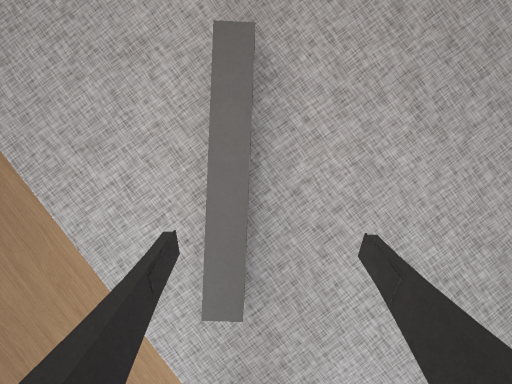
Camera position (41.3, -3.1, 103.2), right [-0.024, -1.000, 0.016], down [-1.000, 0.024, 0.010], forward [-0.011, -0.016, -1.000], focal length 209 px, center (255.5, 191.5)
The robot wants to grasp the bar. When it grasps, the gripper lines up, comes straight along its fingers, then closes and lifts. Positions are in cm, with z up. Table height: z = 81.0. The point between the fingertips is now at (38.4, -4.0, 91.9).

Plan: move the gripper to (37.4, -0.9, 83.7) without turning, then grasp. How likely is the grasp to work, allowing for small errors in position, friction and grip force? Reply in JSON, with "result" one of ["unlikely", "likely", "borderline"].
{"result": "likely"}

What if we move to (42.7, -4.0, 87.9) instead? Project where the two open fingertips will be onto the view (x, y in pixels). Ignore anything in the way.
(196, 169) and (331, 172)

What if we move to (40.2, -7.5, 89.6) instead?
(243, 203) and (393, 206)
